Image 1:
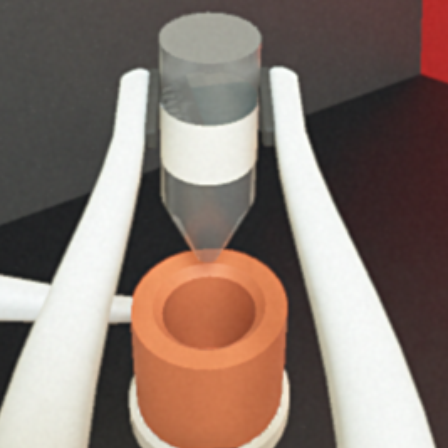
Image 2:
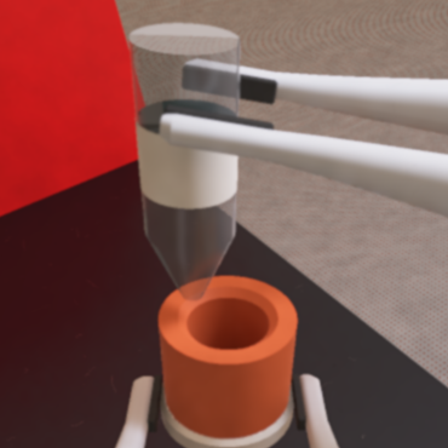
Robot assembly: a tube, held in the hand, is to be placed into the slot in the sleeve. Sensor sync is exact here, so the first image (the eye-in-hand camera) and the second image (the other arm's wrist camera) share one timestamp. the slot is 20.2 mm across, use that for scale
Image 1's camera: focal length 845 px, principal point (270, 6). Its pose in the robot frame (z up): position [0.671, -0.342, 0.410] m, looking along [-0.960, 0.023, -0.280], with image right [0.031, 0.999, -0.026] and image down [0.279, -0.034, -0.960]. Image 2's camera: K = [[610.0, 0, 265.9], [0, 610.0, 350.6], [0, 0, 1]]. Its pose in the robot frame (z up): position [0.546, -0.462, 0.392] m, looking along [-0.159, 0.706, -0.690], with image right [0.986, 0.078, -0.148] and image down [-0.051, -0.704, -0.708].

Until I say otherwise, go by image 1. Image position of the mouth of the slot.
(209, 304)
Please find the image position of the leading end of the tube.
(207, 254)
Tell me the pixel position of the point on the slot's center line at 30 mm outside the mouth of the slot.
(208, 194)
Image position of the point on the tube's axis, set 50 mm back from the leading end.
(209, 60)
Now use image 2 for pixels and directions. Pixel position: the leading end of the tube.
(192, 294)
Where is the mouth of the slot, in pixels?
(228, 316)
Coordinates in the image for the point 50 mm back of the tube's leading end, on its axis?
(186, 70)
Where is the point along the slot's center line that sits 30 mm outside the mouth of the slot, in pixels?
(229, 204)
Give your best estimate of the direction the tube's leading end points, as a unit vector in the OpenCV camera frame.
[-0.06, 0.75, 0.66]
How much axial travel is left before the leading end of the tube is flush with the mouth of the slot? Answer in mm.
6.0 mm
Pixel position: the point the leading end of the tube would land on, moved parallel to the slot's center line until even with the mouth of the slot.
(193, 315)
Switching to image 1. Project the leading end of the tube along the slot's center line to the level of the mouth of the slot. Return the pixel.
(207, 275)
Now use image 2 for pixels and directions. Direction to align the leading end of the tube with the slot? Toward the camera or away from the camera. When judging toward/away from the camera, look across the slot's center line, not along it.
Toward
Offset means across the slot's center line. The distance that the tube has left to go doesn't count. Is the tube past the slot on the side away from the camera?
Yes
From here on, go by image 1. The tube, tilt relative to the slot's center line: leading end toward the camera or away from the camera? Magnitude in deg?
0°
